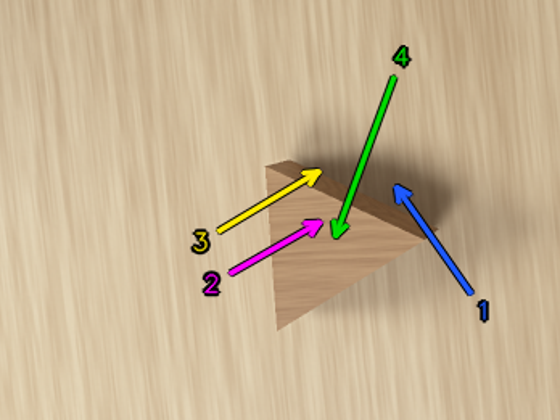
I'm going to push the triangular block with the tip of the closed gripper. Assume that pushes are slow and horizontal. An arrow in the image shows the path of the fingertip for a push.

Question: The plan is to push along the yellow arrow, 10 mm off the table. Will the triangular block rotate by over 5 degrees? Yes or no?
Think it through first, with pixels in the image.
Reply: The push goes from [219, 230] to [318, 171].
In the image, it goes mostly right.
The center of mass is at [333, 240].
The push's line passes above the center of mass.
Pushing right, above the center of mass, turns it clockwise.
Answer: Yes
